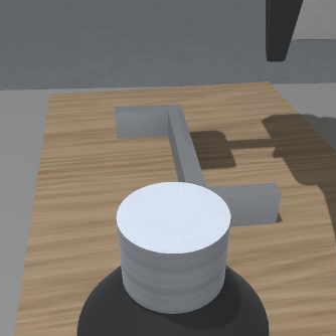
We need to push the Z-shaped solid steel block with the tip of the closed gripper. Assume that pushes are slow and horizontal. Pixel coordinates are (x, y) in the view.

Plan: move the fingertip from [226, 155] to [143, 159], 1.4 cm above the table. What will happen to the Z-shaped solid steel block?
It slides along with almost no turn.
